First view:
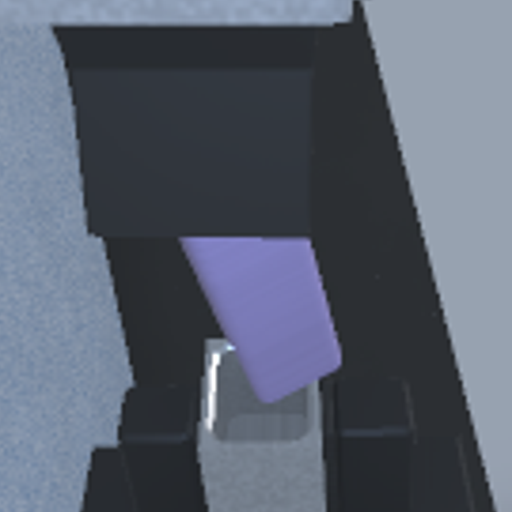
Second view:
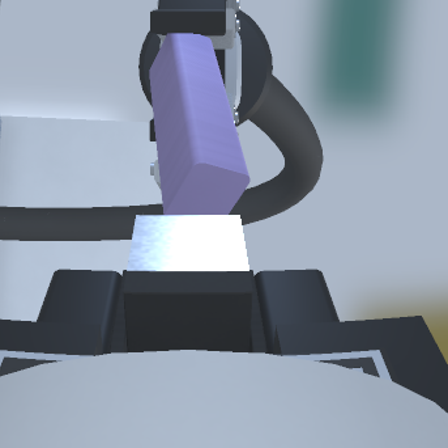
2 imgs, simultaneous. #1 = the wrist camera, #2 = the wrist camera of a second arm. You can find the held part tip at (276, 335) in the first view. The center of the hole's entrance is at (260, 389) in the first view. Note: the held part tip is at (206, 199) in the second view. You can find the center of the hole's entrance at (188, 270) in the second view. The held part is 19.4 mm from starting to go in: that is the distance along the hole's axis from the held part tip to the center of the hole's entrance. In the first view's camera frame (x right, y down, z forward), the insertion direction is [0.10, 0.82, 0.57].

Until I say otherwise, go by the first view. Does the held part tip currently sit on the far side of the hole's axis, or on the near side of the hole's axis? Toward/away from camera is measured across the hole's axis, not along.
near side
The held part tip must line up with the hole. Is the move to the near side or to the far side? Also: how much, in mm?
far side, 7 mm
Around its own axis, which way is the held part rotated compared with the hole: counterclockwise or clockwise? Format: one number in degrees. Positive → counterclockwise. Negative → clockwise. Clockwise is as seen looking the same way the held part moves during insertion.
24
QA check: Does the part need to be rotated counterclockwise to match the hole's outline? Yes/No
No
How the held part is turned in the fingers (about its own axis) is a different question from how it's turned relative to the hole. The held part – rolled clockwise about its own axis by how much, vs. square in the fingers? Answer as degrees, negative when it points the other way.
-21
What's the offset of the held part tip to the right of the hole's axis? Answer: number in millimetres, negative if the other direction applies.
4
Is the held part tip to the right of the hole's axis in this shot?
yes
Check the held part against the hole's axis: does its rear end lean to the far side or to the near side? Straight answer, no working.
near side
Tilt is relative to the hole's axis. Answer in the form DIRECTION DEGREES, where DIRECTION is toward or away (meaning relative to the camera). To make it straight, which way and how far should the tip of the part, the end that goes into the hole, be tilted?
toward 18
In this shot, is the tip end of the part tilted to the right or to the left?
It's tilted to the right.
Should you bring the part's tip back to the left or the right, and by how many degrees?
The left, 8°
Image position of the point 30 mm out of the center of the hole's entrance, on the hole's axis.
(245, 257)
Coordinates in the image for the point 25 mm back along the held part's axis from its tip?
(244, 251)
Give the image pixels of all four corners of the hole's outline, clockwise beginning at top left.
(217, 347), (305, 343), (308, 436), (211, 439)
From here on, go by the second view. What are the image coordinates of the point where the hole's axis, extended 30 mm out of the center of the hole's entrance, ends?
(188, 204)
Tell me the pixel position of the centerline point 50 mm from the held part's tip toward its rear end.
(184, 79)
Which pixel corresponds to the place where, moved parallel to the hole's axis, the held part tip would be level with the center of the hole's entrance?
(209, 242)
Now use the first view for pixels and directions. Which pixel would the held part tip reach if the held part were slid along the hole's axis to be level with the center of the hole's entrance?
(284, 418)
